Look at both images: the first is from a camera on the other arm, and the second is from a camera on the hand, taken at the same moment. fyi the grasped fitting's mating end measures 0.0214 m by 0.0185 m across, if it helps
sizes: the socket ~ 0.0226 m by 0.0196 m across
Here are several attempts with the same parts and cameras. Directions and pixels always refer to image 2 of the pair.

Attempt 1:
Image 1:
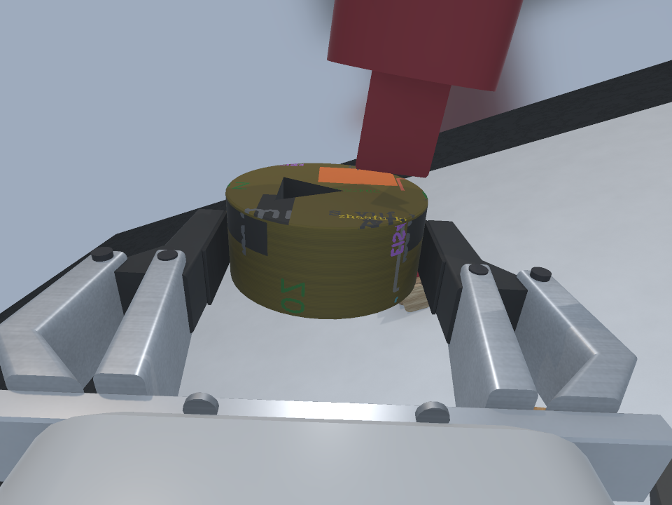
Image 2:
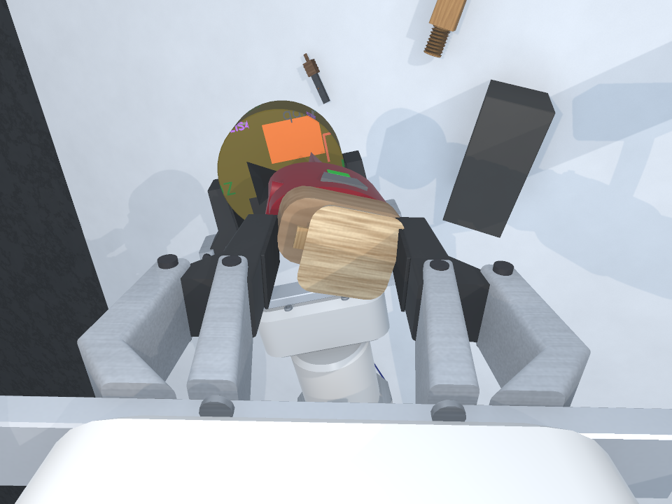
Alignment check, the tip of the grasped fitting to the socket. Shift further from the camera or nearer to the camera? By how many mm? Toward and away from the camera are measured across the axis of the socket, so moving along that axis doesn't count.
Further, 8.2 mm
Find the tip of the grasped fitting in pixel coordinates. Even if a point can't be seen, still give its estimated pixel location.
[318, 176]
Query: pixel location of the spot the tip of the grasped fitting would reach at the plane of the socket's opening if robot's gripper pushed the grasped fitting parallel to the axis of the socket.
[318, 171]

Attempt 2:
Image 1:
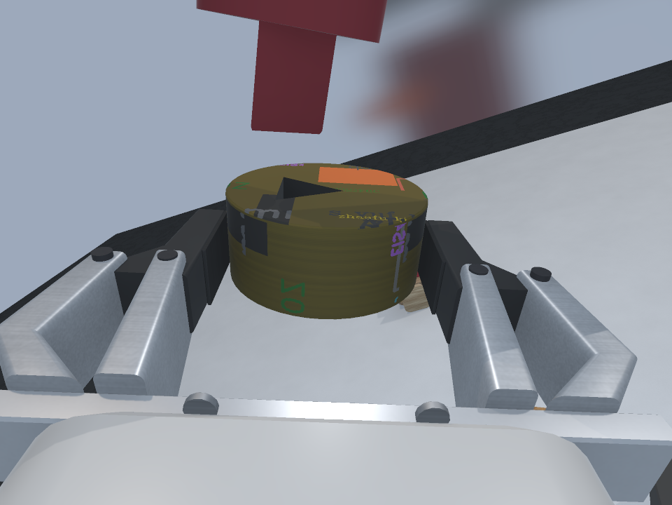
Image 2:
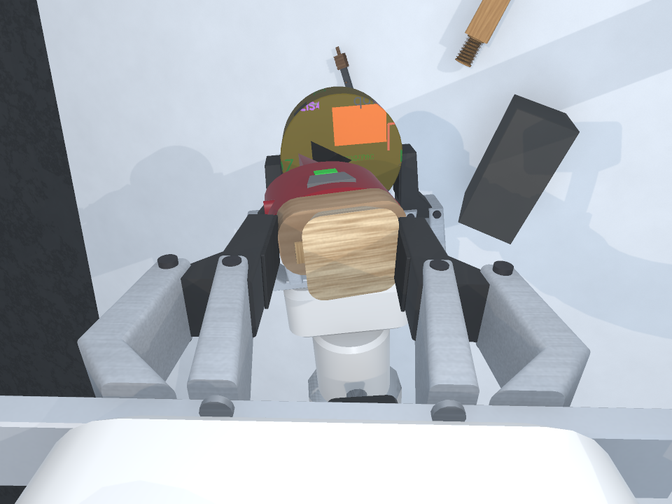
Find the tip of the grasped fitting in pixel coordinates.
[313, 174]
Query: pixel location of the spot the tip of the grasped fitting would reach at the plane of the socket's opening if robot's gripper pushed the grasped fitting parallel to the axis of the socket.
[312, 163]

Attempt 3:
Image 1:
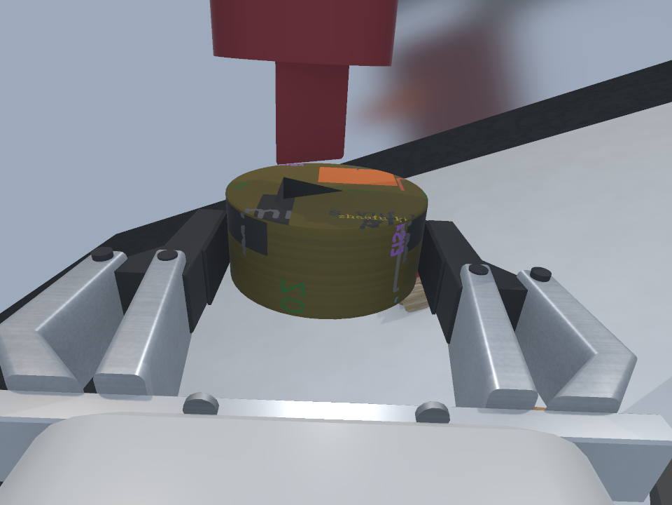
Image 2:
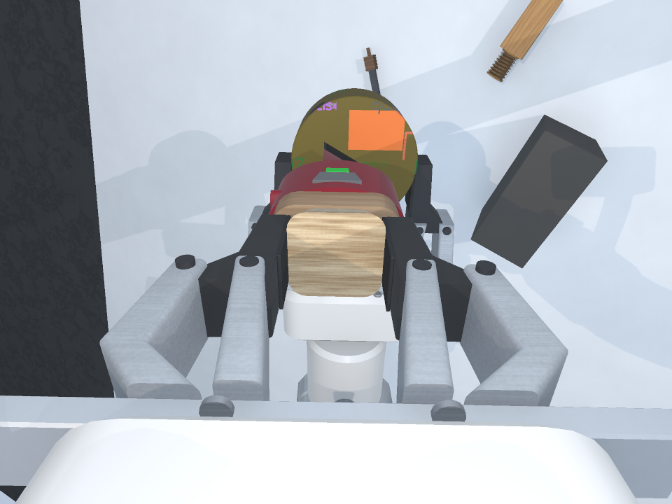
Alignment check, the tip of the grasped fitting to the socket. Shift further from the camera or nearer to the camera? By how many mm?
0.0 mm
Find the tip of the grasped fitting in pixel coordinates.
[337, 171]
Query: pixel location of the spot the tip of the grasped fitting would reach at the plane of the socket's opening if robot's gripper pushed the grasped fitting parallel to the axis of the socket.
[337, 165]
